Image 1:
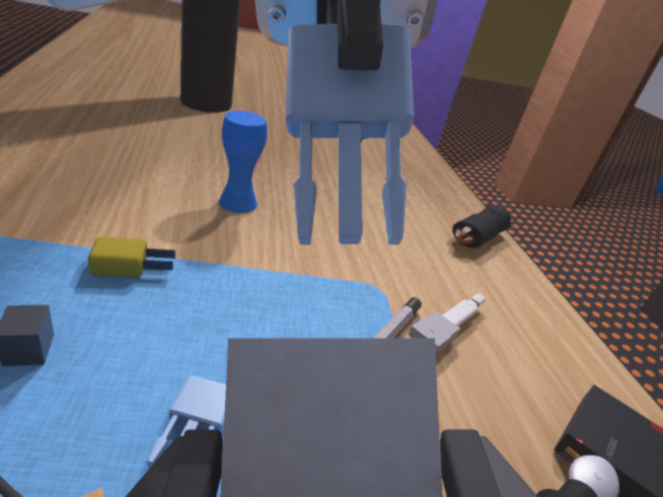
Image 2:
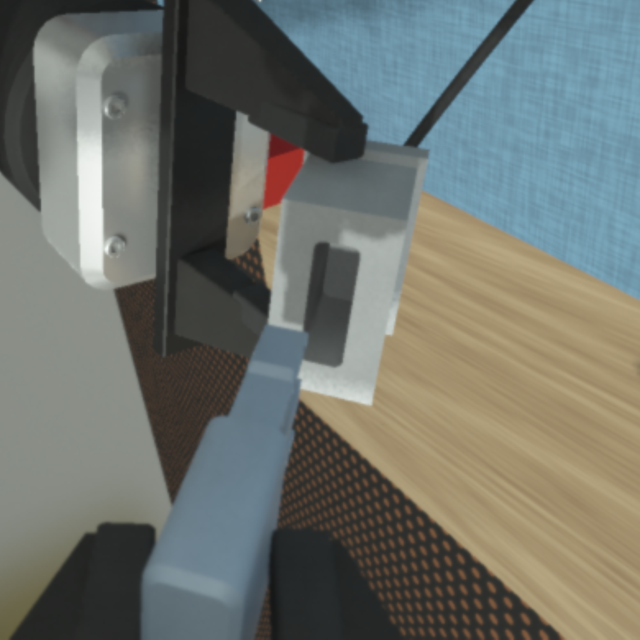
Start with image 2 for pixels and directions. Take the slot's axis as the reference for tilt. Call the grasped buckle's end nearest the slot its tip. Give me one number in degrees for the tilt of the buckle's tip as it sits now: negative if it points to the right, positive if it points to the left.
+2°
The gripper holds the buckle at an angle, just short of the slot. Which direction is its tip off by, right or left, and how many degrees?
Left, 2 degrees
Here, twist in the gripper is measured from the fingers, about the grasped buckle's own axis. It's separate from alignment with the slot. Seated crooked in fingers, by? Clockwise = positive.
+2°
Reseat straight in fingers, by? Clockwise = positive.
-2°
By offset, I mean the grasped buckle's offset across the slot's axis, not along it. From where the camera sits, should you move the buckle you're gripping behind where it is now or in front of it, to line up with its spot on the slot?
In front
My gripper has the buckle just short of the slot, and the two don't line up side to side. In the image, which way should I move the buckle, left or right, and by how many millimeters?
Right, 3 mm
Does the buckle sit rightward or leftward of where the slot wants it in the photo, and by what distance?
Leftward, 3 mm
